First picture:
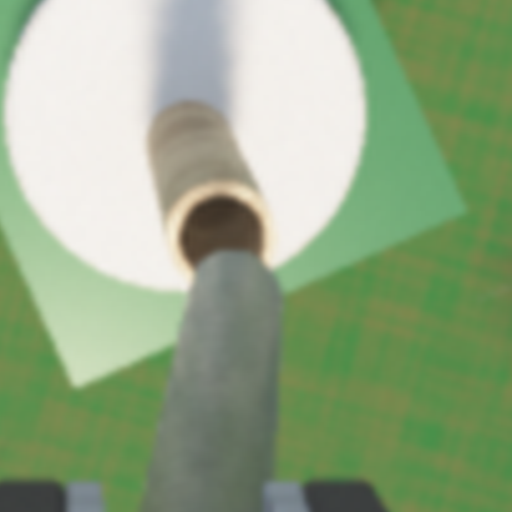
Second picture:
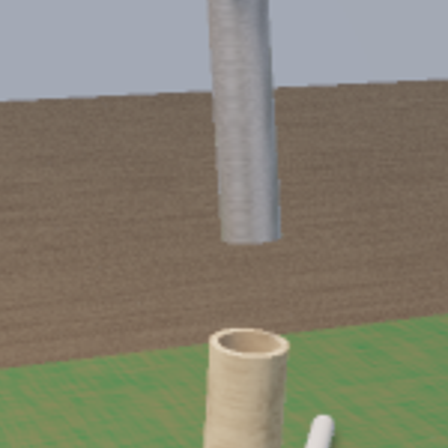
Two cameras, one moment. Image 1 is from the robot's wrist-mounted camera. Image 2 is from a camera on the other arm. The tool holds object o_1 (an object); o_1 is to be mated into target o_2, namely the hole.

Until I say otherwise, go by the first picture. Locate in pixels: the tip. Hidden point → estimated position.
x=235, y=296

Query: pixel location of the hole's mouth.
x=222, y=238

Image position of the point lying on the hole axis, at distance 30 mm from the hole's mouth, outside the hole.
x=260, y=348

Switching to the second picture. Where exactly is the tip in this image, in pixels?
x=251, y=238

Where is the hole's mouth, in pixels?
x=249, y=342

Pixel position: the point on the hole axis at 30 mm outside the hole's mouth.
x=260, y=153

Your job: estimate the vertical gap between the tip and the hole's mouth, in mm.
17

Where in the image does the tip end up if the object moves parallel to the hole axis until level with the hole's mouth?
x=245, y=341

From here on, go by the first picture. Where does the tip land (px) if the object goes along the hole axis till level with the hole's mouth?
x=216, y=240

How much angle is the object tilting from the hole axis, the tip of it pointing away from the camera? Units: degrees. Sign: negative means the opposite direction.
3

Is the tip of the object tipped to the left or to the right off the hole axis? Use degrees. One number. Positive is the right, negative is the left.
9

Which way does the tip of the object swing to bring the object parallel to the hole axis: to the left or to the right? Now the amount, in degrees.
9 deg left
